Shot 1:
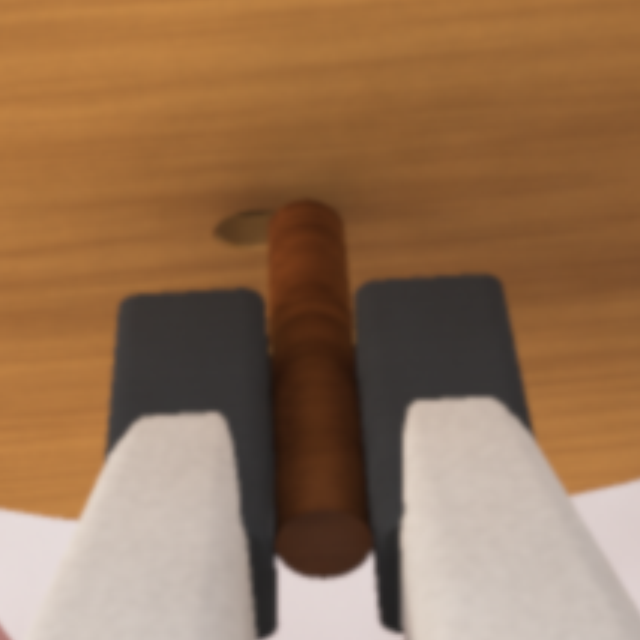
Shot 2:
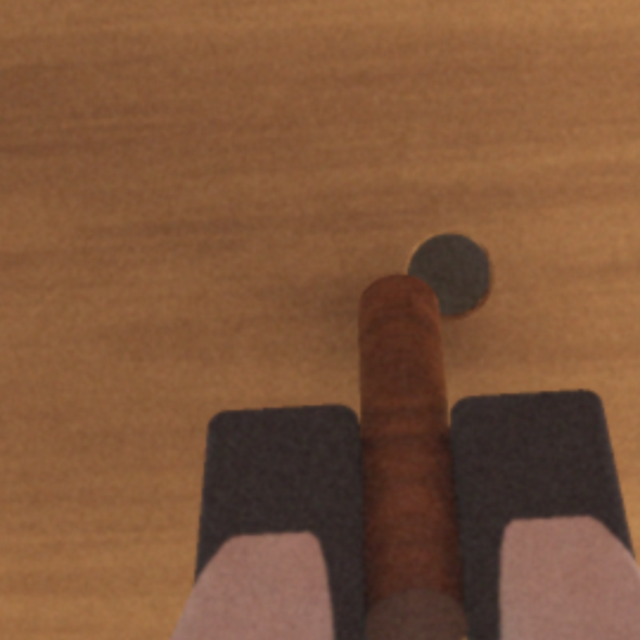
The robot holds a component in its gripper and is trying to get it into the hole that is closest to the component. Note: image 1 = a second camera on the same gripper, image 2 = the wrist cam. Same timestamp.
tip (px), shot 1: (305,232)
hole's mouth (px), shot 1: (255,230)
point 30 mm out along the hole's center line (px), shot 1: (284,605)
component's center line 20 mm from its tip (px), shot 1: (315,400)
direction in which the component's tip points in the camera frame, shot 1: [-0.01, -0.62, 0.78]
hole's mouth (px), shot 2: (449,275)
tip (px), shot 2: (398,308)
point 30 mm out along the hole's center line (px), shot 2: (452,311)
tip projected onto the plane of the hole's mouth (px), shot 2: (398,307)
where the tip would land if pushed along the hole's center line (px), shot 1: (304,214)
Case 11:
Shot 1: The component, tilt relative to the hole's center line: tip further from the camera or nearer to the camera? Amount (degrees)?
28° further
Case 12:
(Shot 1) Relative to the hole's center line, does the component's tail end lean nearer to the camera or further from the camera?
nearer
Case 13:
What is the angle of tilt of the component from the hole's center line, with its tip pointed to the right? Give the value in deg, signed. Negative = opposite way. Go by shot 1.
+1
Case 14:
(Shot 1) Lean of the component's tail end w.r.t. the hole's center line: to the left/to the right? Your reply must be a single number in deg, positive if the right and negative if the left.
-1
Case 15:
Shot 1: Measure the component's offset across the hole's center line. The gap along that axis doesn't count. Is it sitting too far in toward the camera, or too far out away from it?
Too far in toward the camera
